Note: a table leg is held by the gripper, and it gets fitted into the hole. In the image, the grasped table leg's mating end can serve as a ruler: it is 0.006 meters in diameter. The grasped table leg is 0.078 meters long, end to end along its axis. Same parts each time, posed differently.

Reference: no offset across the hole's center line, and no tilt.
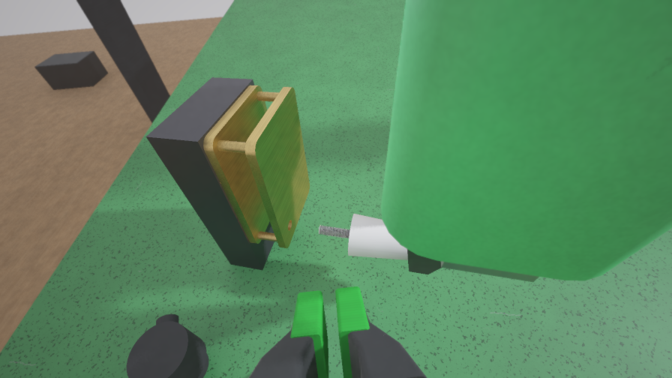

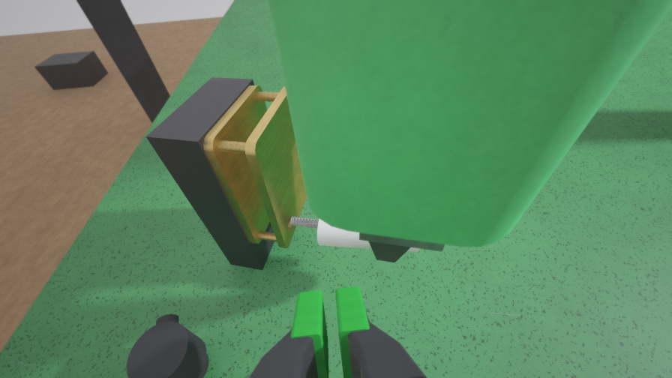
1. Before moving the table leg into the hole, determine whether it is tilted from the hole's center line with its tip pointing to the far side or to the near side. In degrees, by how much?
1° to the far side

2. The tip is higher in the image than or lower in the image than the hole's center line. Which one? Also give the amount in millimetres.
3.1 mm higher
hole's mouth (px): (289, 225)
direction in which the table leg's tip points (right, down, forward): [-0.97, -0.11, 0.19]

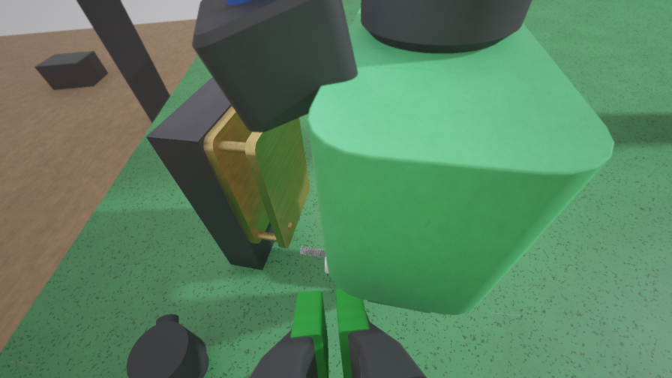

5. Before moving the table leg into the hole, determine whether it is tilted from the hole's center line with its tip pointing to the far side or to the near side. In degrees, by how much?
0°

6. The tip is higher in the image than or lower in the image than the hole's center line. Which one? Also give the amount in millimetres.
14.8 mm lower
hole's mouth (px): (289, 225)
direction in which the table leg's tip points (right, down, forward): [-0.98, -0.12, 0.18]

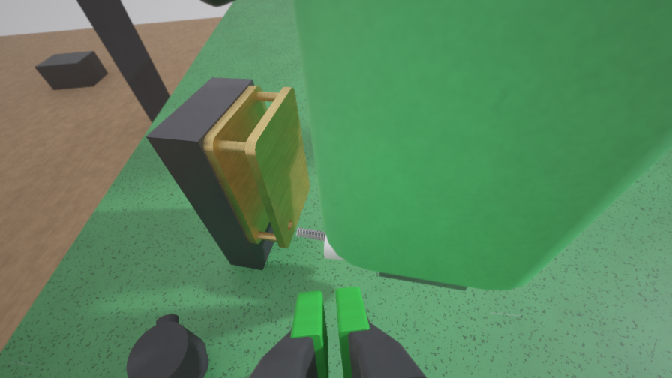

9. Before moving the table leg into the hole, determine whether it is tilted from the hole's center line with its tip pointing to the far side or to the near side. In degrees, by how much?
0°

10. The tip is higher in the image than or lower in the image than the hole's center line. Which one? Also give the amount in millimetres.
3.3 mm lower
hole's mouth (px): (289, 225)
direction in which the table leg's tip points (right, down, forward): [-0.97, -0.13, 0.19]
